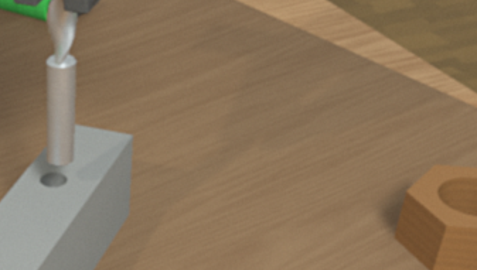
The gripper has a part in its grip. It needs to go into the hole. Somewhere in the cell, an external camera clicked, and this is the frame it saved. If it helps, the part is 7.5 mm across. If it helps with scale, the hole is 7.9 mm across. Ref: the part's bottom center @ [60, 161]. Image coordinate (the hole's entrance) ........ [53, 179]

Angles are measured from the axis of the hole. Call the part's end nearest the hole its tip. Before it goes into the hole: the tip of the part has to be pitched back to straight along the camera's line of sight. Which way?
Away from the lens
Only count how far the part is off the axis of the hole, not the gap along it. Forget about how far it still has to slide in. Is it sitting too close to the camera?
Yes
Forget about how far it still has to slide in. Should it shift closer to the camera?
No
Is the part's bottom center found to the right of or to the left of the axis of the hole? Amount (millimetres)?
Right, 2.0 mm
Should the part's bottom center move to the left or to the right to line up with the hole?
Left
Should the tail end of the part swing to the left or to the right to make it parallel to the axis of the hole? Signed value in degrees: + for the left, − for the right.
+1
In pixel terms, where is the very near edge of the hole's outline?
[53, 187]
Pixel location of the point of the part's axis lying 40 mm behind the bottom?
[61, 19]
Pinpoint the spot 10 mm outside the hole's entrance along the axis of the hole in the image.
[53, 149]
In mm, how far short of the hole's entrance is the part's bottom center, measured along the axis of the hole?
10.2 mm
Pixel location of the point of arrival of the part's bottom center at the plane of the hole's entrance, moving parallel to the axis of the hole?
[60, 192]
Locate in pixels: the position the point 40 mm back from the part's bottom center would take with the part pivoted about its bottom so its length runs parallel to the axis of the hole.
[59, 21]
